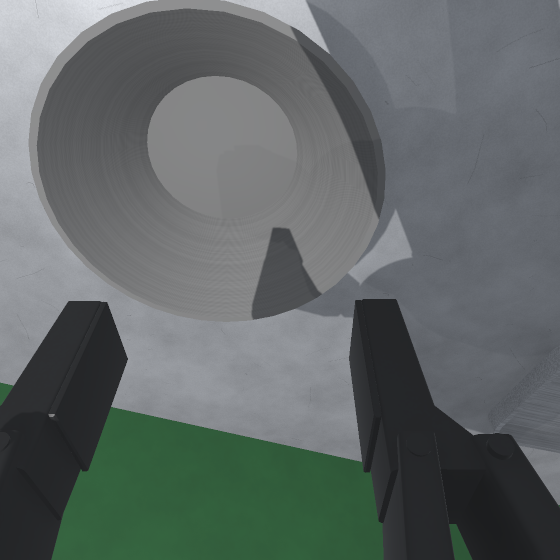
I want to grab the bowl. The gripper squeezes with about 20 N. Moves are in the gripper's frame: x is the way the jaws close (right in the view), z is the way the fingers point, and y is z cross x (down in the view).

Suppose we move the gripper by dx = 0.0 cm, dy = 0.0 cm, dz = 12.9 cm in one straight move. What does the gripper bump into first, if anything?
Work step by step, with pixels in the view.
Path of the gripper's tip: [234, 330] to [258, 144]
Height above the table: 15.3 cm to 2.5 cm
After 11.1 cm, a finger hits the bowl at [351, 135].
Answer: The bowl

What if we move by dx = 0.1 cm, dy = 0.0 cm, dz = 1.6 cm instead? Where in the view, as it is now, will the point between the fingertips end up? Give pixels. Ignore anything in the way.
[242, 294]

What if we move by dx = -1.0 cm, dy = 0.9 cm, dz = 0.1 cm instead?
[202, 350]

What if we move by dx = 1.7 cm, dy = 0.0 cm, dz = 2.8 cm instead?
[293, 269]

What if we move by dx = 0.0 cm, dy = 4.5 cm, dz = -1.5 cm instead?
[242, 464]
